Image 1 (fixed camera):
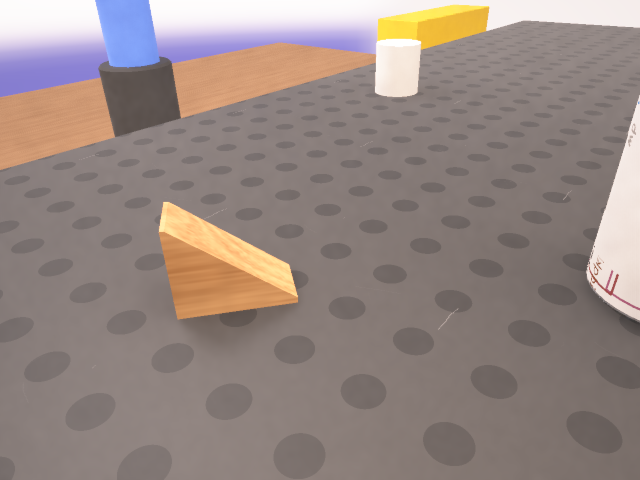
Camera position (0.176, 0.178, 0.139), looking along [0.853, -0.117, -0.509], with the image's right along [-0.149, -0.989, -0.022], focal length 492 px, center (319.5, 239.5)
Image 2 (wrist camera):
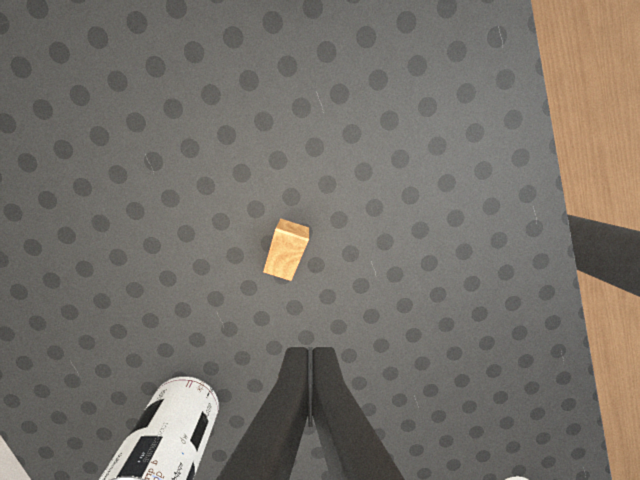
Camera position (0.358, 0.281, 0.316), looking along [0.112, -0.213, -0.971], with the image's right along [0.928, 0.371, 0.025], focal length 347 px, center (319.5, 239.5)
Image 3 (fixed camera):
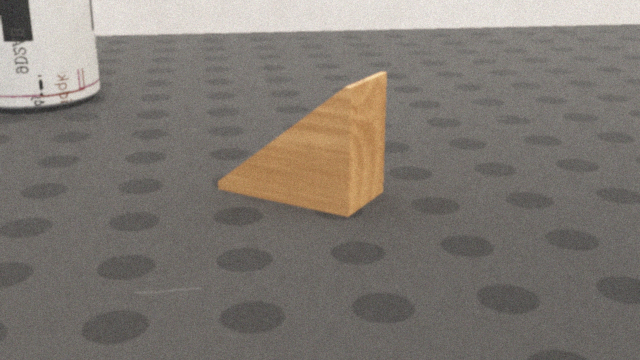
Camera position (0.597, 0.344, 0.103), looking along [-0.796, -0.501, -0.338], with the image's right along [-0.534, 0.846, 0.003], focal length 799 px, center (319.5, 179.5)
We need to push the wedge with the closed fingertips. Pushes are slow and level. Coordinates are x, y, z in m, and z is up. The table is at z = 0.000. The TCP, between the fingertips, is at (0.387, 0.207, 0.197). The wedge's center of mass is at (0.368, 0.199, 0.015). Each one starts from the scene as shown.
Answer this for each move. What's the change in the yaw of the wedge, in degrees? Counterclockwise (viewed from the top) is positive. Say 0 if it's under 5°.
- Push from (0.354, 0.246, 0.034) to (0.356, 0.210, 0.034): 21
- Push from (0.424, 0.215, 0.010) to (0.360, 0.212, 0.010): 57
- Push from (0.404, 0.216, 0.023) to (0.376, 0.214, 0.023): 27
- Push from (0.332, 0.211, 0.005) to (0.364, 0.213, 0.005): -44
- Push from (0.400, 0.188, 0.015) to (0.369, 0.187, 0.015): -45
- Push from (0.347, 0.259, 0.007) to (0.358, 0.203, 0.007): 18
